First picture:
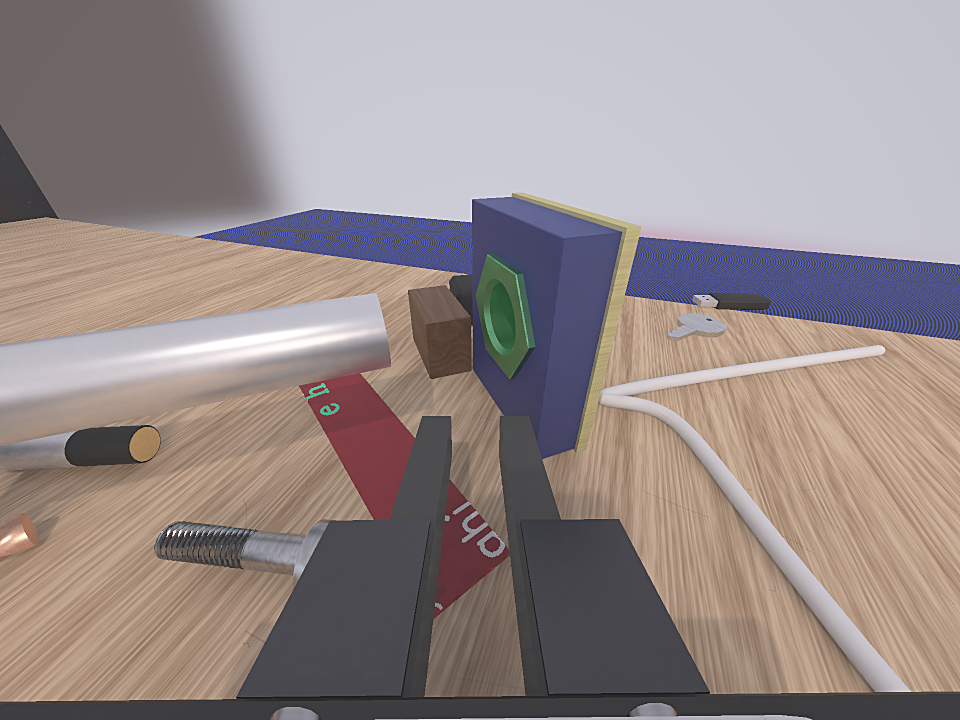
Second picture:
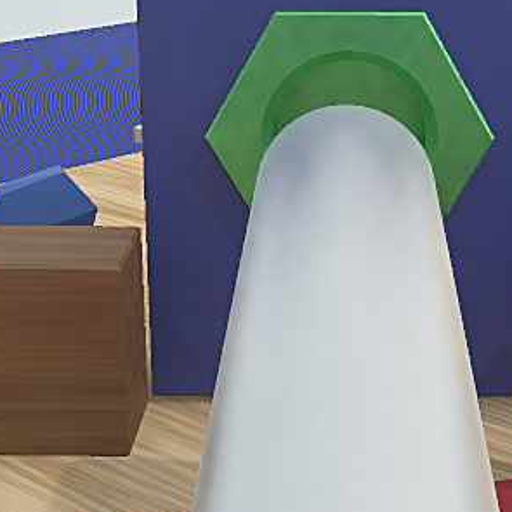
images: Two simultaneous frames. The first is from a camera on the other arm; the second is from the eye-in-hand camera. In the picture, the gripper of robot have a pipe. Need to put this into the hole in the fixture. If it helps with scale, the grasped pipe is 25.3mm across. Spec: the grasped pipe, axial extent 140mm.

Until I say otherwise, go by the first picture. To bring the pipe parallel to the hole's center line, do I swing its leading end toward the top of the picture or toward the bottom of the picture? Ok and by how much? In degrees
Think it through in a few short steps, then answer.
Leading end at [383, 330]
50 mm back along its center line: [210, 359]
If it were straight, that would be at [210, 359]
The difference has a component of 0.0 px toward the bottom of the picture
At about 3.43 px/mm, that's 0.0 / 3.43 = 0.0 mm
Its tail end leans asin(0.0 / 50) = 0° that way
Answer: 0°
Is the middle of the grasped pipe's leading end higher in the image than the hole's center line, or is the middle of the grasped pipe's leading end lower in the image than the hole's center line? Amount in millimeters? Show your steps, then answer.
Leading end at [383, 330], hole at [498, 317]
Gap along the axis ≈ 42.7 mm
Pushed straight in, it lands at [497, 311]
Its miss has a component of 6.5 px toward the top of the picture
Scale that way ≈ 2.65 px/mm
Offset = 6.5 / 2.65 = 2.5 mm
Answer: 2.5 mm higher
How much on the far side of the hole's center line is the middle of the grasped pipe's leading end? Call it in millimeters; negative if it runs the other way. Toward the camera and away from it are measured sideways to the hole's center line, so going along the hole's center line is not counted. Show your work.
The first picture: leading end at [383, 330], hole at [498, 317]
The second picture: leading end at [345, 192], hole at [349, 139]
Let g be the gap along the axis, d the offset away from the first picture's camera, and s the offset downward in the first picture
s ≈ -2.5 mm
In the first picture it looks 39.2 mm out along the axis: 0.92 g + 0.38 d = 39.2
In the second picture it looks -0.6 mm across the axis (right is positive): -0.89 d + 0.46 s = -0.6
Solving: g = 42.9 mm, d = -0.6 mm
Answer: -0.6
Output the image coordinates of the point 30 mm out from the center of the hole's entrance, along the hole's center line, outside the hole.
[420, 331]
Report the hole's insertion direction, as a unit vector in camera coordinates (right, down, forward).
[0.93, -0.20, 0.31]
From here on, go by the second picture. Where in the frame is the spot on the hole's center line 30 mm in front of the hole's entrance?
[349, 186]
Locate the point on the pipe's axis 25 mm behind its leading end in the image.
[345, 245]
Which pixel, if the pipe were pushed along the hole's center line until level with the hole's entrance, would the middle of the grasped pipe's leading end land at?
[345, 124]
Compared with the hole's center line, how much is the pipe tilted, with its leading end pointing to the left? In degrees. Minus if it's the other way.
0
